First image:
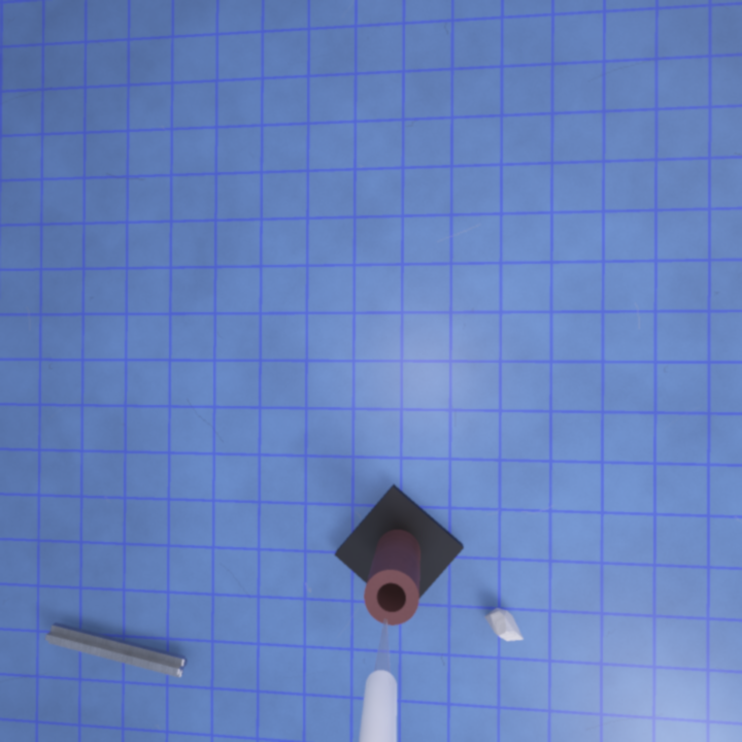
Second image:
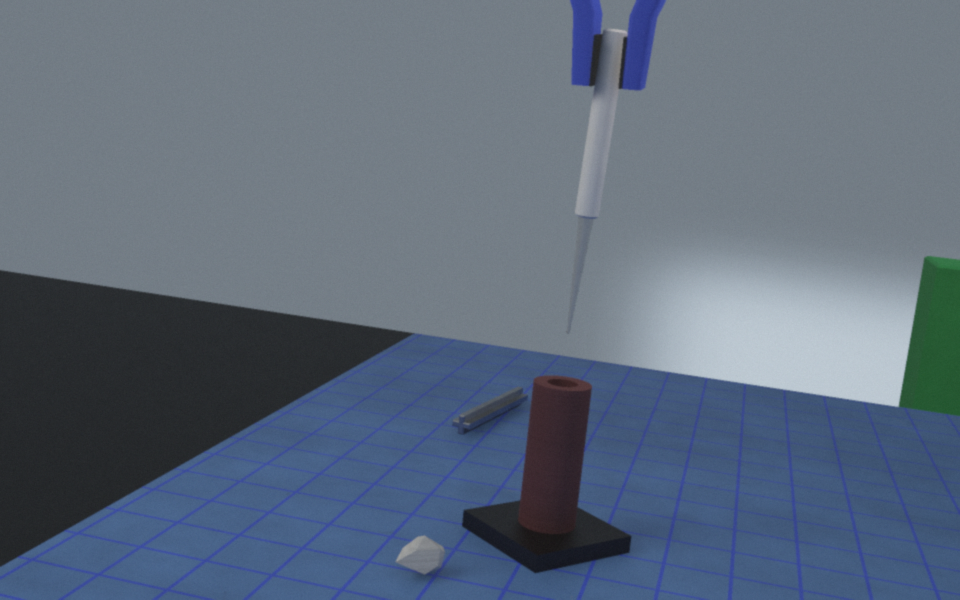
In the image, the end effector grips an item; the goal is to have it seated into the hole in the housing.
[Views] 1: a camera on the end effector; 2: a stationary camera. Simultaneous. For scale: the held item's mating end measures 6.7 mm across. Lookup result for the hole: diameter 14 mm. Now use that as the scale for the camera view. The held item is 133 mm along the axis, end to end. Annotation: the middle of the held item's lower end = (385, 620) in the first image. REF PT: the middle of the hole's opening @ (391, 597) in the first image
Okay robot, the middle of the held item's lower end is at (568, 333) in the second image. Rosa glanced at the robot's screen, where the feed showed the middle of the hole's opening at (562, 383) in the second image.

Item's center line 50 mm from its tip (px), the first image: (381, 680)
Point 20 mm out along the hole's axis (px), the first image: (388, 616)
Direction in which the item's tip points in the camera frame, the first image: [0.05, 0.05, 1.00]
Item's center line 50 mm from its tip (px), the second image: (585, 223)
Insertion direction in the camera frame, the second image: [-0.10, 0.98, 0.18]
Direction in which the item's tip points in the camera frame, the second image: [-0.13, 0.96, 0.23]
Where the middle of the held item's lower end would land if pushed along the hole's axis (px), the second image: (562, 382)
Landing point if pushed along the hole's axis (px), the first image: (389, 598)
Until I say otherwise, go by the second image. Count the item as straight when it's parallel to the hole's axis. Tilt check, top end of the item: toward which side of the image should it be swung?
Left
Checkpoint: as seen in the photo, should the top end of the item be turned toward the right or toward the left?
left
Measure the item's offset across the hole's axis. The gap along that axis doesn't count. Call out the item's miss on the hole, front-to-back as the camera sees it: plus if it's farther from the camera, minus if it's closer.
+1.2 mm
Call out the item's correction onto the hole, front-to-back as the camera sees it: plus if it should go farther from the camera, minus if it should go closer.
-1.2 mm
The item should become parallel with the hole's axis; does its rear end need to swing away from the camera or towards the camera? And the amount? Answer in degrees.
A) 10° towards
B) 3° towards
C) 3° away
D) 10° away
C
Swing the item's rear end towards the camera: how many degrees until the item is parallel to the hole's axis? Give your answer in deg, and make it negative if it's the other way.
-3
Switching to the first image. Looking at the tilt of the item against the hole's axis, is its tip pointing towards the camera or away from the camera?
Away
